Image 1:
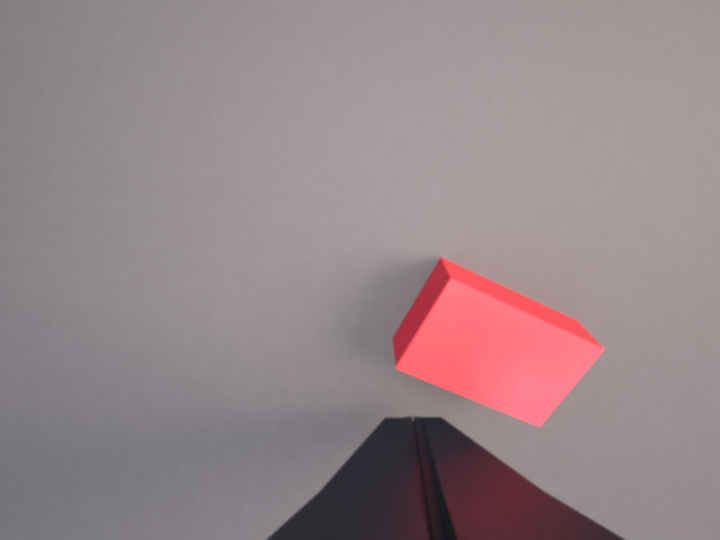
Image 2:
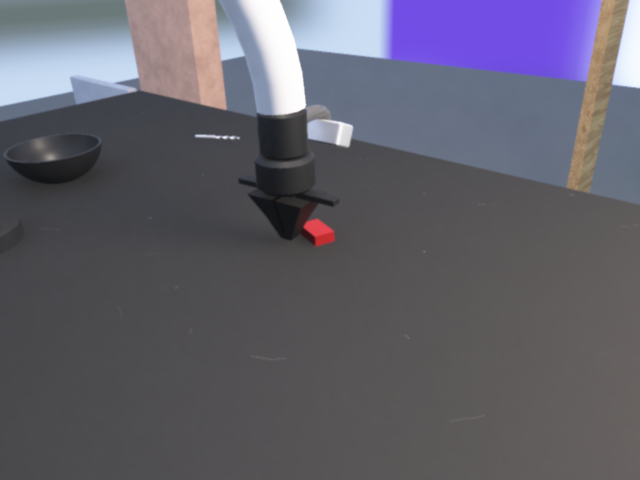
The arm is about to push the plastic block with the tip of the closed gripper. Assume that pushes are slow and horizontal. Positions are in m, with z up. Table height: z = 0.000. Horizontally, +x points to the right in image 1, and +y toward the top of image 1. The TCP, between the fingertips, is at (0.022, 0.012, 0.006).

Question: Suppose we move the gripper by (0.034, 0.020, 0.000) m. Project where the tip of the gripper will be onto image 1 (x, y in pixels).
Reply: (581, 365)

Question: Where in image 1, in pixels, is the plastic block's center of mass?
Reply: (490, 343)

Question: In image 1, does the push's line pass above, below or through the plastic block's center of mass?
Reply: Below it

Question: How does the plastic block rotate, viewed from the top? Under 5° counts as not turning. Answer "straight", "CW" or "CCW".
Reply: CCW
